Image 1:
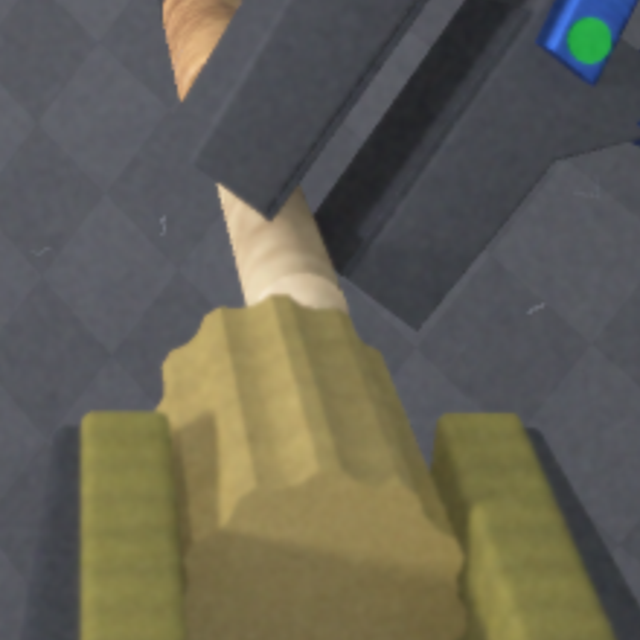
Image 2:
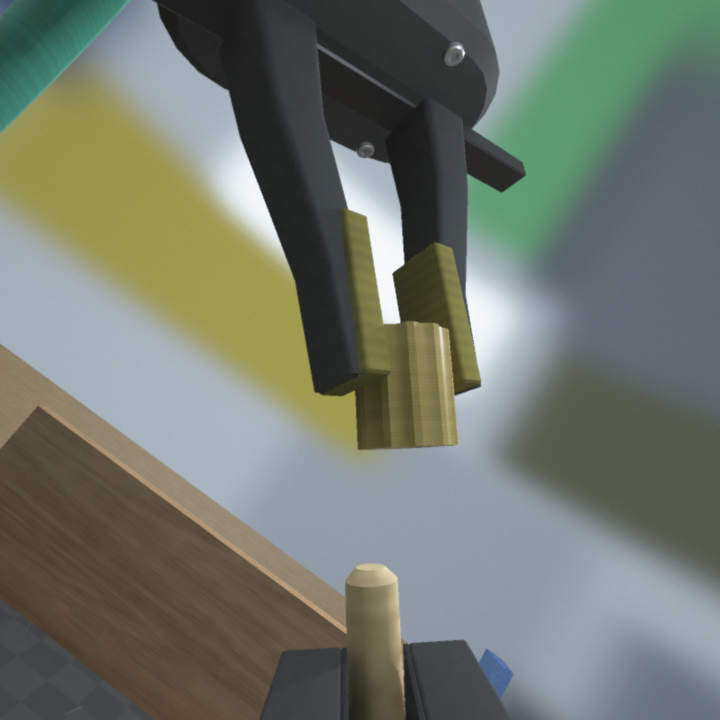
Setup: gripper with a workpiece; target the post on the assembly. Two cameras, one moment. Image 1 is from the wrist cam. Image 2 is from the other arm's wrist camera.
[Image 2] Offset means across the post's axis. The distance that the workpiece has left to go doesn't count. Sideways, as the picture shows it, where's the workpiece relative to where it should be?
Too far right
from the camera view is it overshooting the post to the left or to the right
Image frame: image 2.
to the right
